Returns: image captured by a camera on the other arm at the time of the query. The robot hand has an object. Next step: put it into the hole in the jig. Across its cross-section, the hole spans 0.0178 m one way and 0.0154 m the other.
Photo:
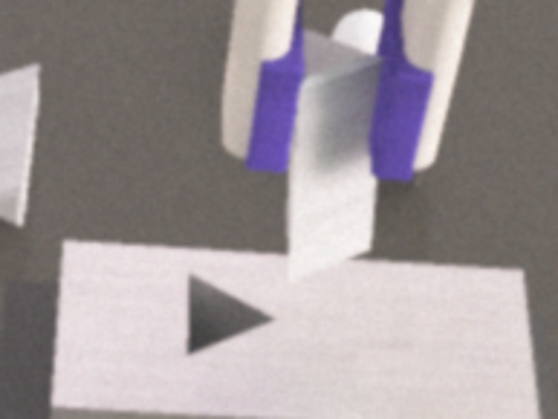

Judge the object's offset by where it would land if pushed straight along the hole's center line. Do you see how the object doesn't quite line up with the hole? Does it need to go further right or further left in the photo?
It needs to go further left.
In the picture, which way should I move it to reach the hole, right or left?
left
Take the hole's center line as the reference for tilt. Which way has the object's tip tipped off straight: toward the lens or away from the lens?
Toward the lens, by 5°.
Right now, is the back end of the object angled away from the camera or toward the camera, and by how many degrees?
Away from the camera, 5 degrees
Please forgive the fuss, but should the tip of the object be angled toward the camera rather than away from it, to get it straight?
No
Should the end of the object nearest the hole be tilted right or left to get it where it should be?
left
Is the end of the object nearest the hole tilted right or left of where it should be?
right
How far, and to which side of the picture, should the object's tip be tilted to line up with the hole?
6° to the left
